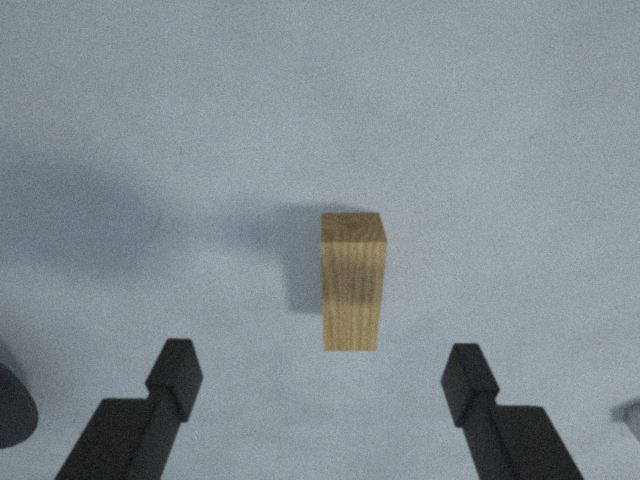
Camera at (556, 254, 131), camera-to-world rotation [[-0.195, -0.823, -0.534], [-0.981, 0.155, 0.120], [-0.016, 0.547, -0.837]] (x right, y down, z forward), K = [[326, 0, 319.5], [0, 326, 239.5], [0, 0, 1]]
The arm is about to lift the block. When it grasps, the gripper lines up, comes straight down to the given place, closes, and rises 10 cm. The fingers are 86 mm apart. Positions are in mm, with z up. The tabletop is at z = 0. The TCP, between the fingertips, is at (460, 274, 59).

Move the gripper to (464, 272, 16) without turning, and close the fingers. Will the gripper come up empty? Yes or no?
No
